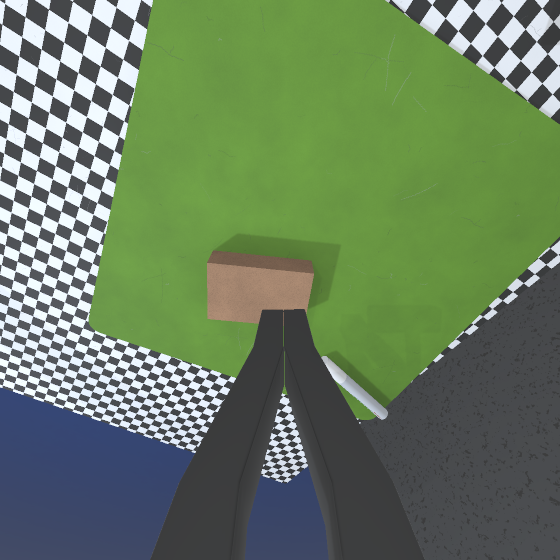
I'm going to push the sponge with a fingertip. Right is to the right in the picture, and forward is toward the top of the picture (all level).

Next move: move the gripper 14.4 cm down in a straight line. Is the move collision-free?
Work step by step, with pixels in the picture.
Path of the gripper's tip: (283, 329) to (282, 223)
Height above the table: 17.8 cm to 3.3 cm
Nothing is in the way.
Answer: Yes.
